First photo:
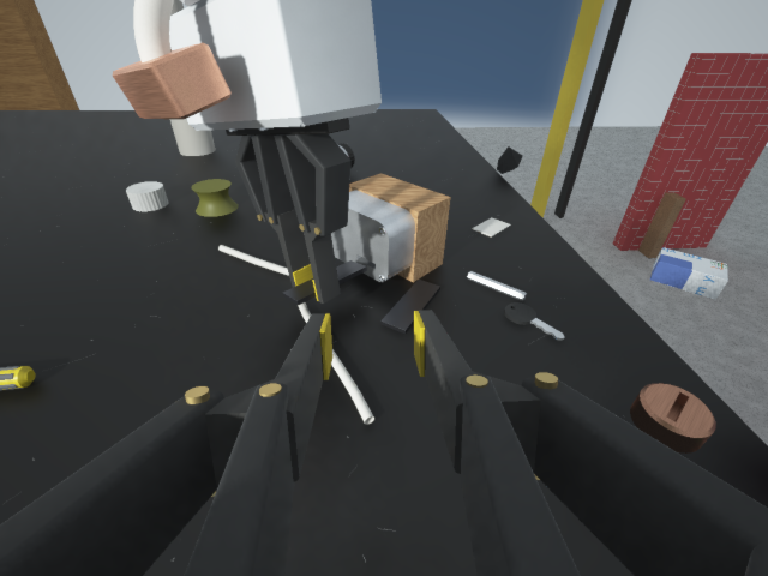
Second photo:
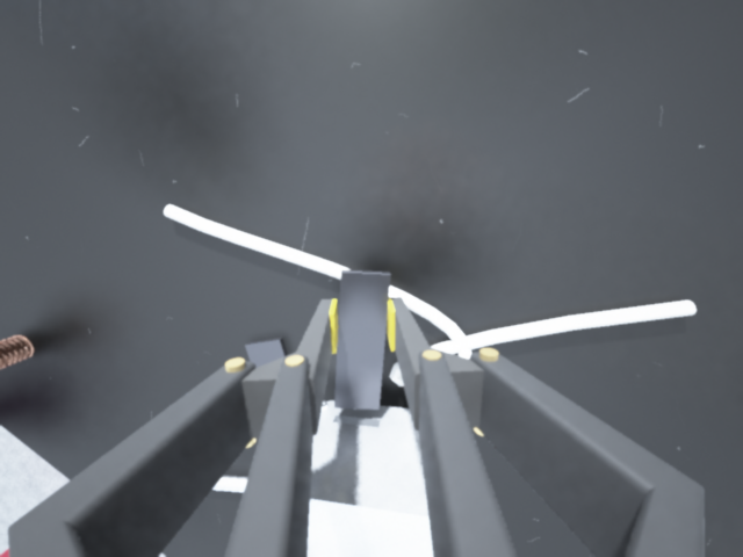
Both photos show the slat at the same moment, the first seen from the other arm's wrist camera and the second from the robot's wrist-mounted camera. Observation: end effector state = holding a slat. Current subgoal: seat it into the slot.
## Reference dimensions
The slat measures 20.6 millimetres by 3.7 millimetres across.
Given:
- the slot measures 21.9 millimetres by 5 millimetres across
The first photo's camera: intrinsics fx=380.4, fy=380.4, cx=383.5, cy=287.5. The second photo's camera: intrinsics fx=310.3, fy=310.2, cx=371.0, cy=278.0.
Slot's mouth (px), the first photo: [365, 261]
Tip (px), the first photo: [358, 265]
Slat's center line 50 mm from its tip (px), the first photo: [307, 290]
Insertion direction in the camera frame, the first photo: [0.69, -0.41, 0.59]
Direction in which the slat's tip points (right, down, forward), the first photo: [0.73, -0.41, 0.55]
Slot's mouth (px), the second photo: [356, 421]
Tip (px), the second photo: [356, 406]
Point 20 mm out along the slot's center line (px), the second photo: [356, 383]
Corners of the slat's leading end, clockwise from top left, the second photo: [334, 403], [378, 404], [378, 409], [334, 408]
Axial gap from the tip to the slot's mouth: 8 mm
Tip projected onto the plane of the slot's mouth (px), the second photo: [356, 421]
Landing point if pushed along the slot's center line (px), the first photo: [365, 261]
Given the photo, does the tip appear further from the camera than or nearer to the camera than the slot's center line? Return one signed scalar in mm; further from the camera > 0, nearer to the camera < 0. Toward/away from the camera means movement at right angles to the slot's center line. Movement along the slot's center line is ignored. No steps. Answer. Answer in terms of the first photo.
0
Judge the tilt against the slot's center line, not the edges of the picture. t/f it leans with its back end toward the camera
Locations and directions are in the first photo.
false
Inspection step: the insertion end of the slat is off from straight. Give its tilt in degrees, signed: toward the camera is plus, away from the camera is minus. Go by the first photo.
3°
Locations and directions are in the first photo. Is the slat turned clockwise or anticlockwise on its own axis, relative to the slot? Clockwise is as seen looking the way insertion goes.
Anticlockwise
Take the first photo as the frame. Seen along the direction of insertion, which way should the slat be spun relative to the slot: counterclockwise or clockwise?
It should be spun clockwise.
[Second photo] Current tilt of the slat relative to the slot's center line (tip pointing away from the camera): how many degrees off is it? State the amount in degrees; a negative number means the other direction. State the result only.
0
